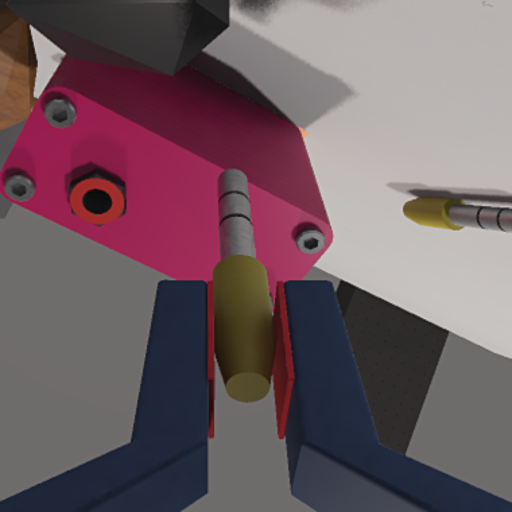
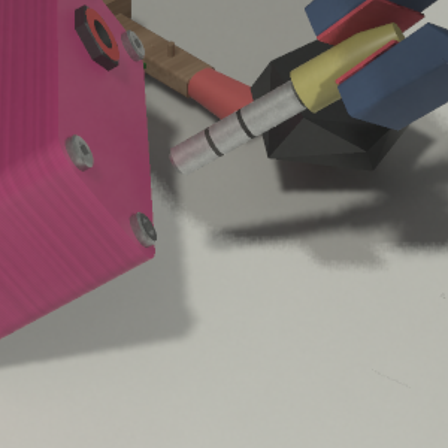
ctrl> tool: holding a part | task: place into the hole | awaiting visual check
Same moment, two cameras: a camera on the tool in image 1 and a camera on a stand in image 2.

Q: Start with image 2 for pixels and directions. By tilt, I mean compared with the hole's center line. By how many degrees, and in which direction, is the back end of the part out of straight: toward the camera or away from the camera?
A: 1.7°, toward the camera
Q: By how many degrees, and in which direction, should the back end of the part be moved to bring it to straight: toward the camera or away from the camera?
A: 1.7°, away from the camera
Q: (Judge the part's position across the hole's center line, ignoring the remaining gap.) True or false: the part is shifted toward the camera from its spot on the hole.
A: True
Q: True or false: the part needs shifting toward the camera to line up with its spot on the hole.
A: False
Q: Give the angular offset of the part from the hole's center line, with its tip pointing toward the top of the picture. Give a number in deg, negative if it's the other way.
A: -0.9
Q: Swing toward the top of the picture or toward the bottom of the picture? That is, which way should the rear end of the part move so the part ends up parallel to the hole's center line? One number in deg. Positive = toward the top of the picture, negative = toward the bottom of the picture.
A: -0.9
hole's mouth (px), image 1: (97, 201)
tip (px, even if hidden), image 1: (232, 179)
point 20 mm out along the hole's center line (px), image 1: (80, 258)
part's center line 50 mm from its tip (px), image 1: (246, 375)
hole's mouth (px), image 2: (102, 34)
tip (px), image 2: (175, 163)
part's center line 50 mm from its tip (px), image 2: (391, 41)
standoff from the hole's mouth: 2.4 mm
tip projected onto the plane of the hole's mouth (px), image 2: (165, 169)
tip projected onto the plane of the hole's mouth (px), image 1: (231, 173)
